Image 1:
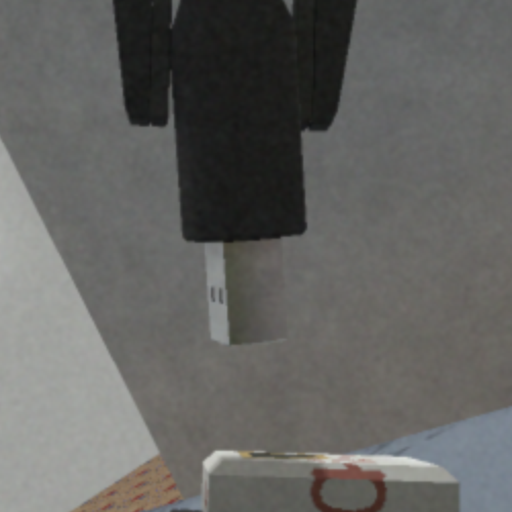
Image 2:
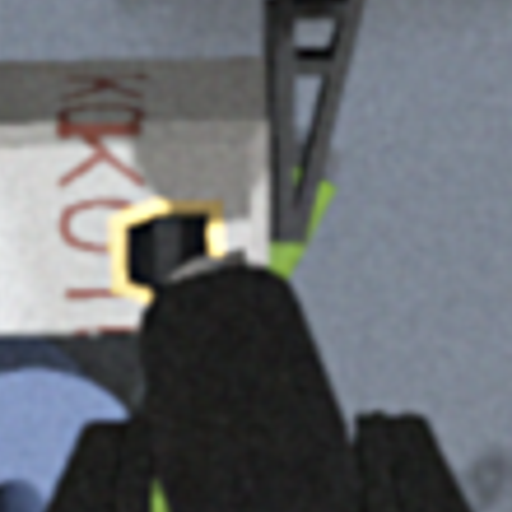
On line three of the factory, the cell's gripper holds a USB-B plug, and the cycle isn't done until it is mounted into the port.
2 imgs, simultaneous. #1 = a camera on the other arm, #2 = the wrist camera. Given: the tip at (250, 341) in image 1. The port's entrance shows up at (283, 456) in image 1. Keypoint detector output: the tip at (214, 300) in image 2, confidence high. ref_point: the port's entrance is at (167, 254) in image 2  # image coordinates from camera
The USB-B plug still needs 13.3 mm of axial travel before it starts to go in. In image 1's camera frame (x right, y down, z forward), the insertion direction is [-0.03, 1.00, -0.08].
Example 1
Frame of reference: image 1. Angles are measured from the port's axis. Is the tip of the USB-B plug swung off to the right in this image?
Yes.

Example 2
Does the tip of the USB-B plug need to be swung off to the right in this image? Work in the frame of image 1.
No.

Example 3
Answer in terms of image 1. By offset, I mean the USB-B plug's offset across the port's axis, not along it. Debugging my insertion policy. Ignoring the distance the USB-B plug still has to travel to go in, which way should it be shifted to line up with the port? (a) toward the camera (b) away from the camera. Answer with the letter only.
b

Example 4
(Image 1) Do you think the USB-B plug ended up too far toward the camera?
Yes

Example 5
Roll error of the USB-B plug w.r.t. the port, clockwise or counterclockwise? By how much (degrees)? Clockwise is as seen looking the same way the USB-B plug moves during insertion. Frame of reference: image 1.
Counterclockwise, 12.6°

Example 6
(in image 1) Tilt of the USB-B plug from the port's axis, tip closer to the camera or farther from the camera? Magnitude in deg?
Farther, 9.7°

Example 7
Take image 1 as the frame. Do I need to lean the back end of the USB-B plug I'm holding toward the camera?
No.
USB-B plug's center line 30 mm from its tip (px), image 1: (233, 80)
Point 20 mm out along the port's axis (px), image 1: (287, 287)
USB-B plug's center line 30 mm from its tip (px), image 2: (252, 449)
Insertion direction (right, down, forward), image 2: [-0.02, -0.41, 0.91]
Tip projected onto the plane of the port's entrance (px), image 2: (215, 228)
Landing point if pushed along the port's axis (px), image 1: (247, 456)

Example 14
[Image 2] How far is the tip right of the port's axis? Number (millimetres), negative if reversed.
4

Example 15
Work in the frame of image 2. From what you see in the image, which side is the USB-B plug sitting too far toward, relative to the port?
The right
